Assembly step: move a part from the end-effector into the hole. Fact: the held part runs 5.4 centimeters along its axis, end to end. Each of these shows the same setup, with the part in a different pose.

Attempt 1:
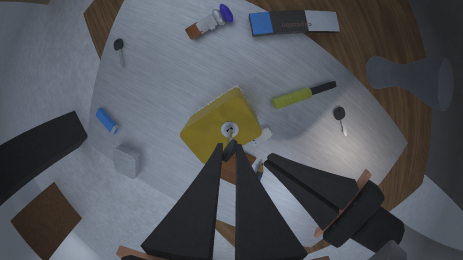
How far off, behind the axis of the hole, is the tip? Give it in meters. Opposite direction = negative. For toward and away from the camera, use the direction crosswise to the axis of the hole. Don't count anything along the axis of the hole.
-0.0011
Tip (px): (230, 129)

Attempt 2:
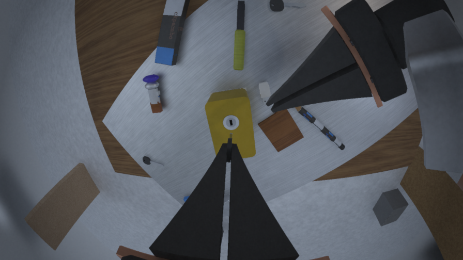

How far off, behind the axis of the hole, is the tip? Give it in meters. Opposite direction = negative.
0.0038
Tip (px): (231, 133)

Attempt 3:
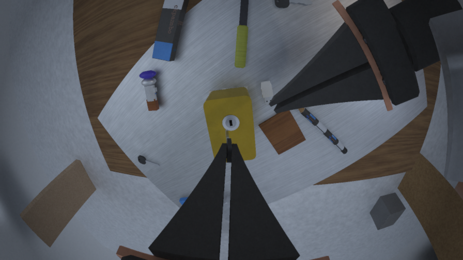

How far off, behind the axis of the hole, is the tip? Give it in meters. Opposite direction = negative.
0.0044
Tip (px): (226, 130)

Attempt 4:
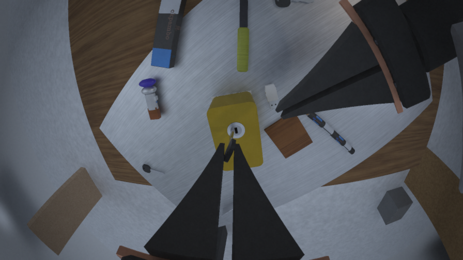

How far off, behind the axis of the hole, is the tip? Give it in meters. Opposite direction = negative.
-0.0003
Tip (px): (232, 130)

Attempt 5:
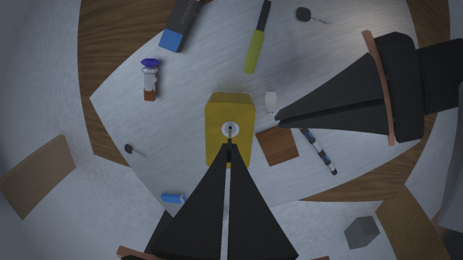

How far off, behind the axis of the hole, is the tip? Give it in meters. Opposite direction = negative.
0.0000
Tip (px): (230, 129)

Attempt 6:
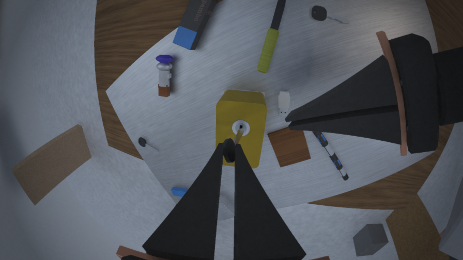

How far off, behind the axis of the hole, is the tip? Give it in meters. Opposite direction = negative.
-0.0010
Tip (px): (242, 128)

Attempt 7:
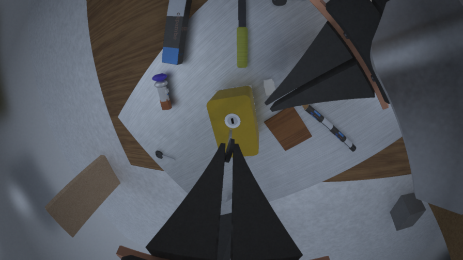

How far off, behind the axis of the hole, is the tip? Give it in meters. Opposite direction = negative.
-0.0009
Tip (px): (230, 129)

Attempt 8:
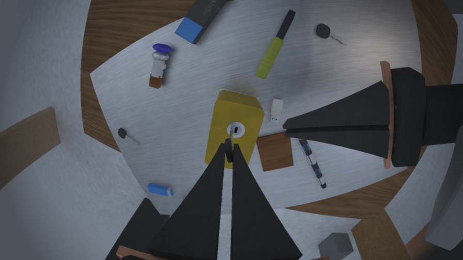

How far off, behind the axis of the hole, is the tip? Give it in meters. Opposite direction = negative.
-0.0001
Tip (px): (231, 130)
